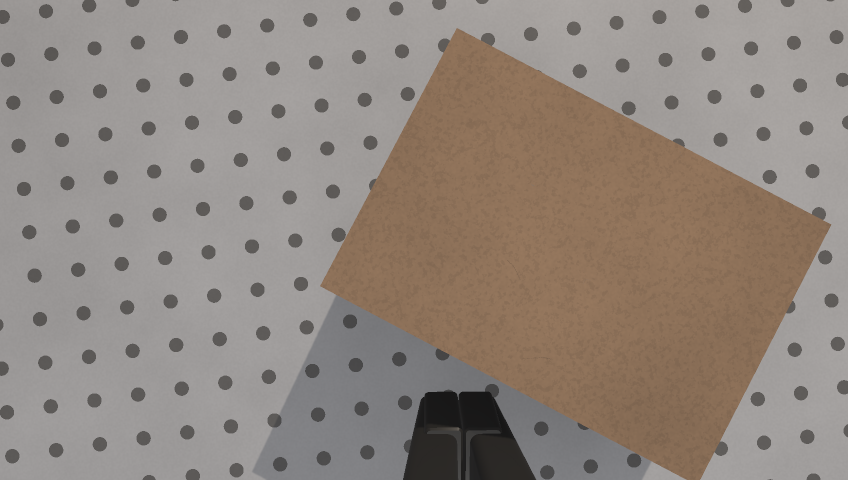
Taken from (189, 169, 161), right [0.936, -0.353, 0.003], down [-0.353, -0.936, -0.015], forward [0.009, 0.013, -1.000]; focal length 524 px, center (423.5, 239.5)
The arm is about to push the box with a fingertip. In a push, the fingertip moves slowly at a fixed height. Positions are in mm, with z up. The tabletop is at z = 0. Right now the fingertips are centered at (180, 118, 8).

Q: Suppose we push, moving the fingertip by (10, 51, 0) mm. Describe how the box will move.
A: It slides, and turns clockwise by about 30° (seen from above).

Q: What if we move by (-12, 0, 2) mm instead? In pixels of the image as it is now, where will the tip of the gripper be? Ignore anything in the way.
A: (420, 439)

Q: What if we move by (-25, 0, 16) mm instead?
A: (371, 478)

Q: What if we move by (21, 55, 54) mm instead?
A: (476, 205)

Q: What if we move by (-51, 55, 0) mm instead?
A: (227, 309)
